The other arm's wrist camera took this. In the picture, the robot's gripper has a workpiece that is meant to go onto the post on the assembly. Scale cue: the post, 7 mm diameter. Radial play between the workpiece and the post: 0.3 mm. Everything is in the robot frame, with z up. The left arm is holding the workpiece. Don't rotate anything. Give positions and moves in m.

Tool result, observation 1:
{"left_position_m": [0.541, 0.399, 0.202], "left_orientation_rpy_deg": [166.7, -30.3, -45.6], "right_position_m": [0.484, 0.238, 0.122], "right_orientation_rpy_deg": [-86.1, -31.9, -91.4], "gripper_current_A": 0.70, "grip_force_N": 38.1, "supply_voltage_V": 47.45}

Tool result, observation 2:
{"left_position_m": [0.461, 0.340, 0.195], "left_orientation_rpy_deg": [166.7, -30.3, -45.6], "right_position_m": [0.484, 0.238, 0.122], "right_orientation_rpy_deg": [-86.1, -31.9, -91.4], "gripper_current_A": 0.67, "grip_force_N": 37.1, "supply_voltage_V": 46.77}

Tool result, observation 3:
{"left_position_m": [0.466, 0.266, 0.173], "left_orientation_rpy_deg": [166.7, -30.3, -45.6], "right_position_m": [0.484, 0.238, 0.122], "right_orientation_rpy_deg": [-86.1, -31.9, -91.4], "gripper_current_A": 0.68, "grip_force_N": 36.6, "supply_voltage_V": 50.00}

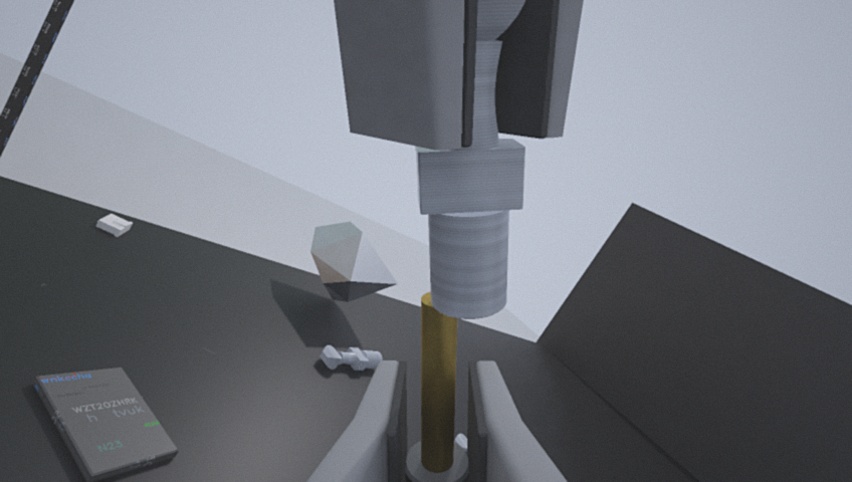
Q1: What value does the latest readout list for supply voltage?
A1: 50.00 V
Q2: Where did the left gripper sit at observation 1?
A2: [0.541, 0.399, 0.202]
